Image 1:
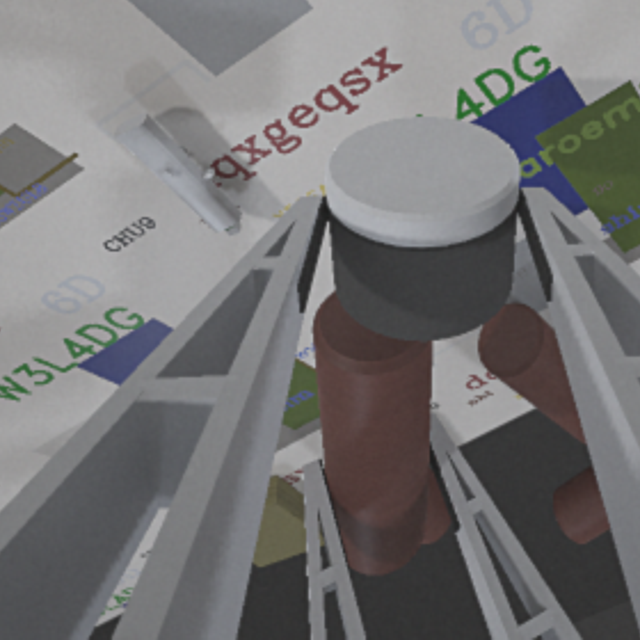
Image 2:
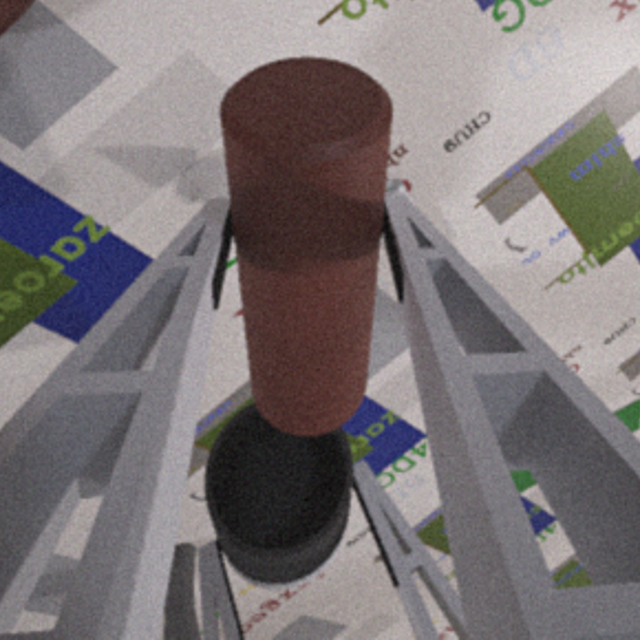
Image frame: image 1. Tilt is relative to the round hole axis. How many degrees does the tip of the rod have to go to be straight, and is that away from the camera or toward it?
3°, away from the camera

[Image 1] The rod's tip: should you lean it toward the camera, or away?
away

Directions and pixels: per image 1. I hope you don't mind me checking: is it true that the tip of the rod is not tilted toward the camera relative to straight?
No

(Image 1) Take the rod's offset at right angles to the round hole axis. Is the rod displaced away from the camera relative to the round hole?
Yes

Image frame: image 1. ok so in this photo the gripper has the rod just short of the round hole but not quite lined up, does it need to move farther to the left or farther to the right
farther to the right
